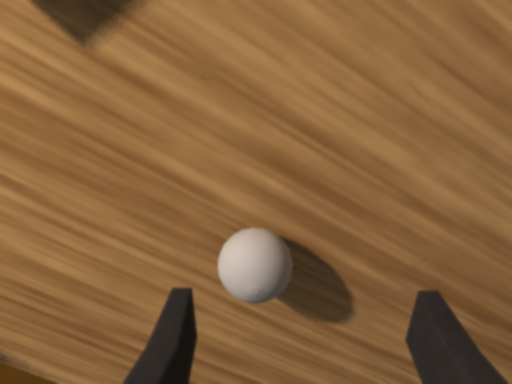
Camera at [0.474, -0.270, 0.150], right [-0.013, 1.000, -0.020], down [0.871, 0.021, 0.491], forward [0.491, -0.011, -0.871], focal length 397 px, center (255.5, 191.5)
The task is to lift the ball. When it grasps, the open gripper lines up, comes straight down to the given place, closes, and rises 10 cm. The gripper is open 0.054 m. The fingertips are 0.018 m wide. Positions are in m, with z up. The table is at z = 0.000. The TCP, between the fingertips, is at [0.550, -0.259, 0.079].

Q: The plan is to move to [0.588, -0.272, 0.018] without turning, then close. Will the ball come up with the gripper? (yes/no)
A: yes
